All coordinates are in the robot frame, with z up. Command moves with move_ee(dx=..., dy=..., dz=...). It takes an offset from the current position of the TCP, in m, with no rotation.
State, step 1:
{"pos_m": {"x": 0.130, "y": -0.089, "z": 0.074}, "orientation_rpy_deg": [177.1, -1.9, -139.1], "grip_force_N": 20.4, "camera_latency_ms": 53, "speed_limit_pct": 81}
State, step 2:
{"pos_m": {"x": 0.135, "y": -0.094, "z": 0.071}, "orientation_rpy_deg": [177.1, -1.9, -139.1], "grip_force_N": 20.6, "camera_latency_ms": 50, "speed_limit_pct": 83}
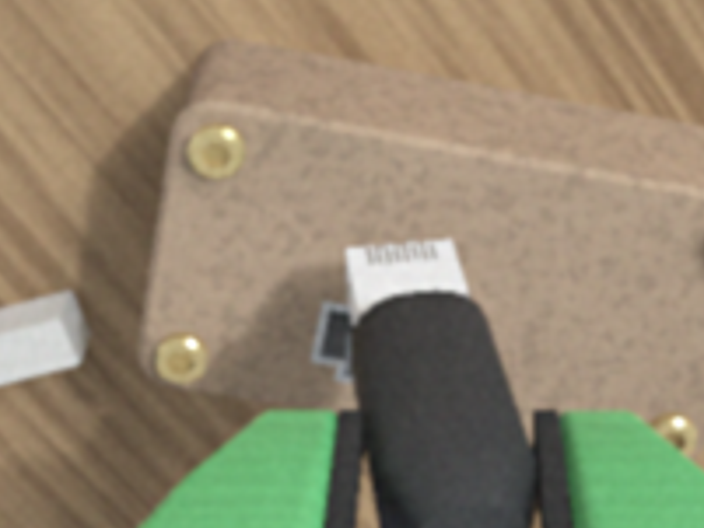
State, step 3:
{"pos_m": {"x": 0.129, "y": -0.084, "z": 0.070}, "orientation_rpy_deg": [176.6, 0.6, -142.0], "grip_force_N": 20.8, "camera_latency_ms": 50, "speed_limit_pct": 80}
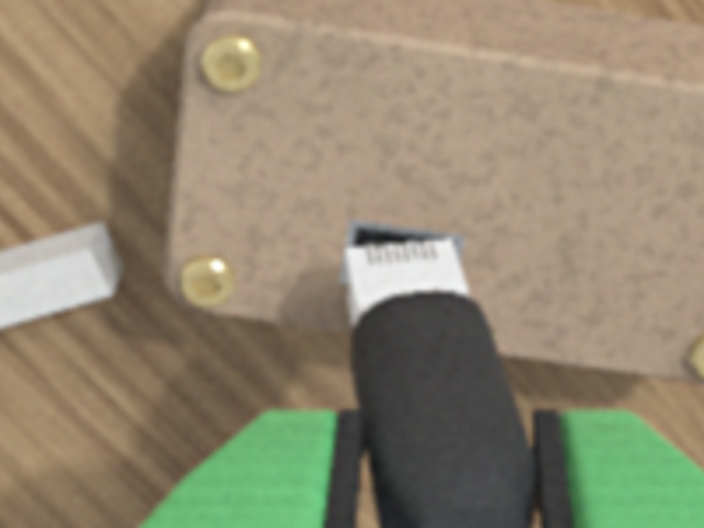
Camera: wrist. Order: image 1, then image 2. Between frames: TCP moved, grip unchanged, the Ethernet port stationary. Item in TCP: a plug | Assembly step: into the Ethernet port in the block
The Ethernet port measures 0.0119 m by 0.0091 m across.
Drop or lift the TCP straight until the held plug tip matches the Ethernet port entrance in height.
move_ee(dx=0.000, dy=0.000, dz=-0.008)
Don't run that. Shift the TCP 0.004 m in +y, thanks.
move_ee(dx=0.000, dy=0.004, dz=0.000)
